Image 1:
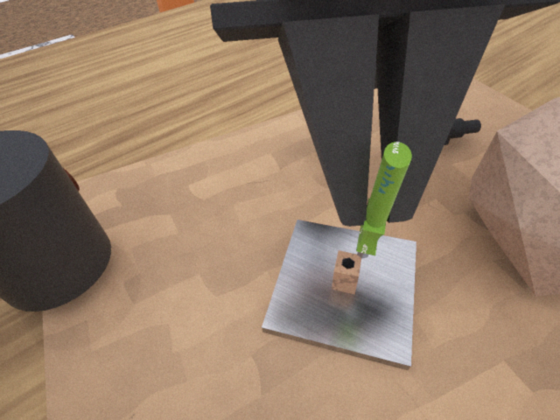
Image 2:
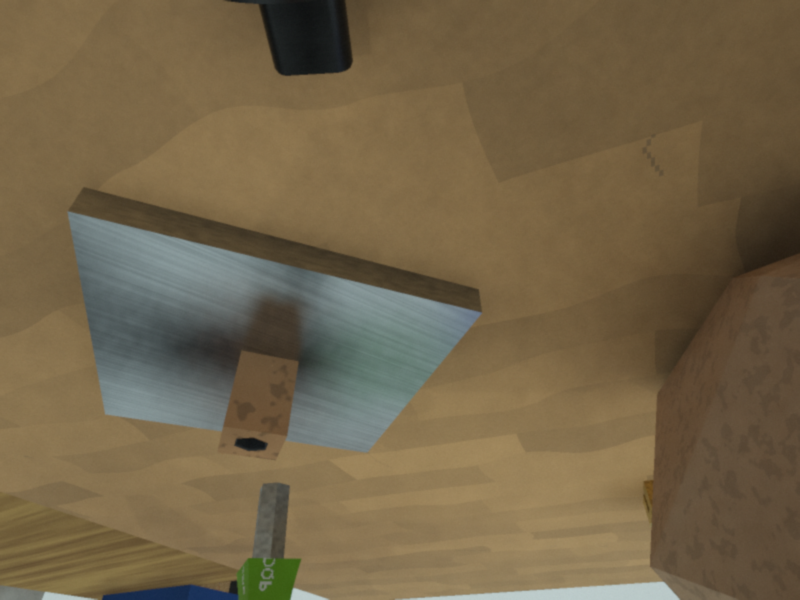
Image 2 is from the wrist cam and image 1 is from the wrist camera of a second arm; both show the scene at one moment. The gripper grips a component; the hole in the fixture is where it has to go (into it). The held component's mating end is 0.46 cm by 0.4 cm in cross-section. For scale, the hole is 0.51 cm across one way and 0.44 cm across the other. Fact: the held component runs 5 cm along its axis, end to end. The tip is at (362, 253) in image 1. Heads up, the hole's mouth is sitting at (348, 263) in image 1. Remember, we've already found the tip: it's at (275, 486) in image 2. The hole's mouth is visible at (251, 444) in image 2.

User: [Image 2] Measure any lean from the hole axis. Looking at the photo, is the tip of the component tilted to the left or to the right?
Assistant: To the left.

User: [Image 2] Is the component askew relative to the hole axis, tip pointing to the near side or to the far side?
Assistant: near side

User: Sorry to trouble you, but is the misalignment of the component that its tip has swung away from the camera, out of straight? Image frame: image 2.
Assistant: No
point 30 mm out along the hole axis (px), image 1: (357, 212)
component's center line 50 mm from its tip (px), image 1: (397, 154)
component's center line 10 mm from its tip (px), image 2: (267, 561)
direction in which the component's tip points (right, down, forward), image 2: [-0.04, -0.81, 0.59]
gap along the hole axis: 6.3 mm
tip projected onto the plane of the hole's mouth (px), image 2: (281, 445)
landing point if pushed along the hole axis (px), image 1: (360, 263)
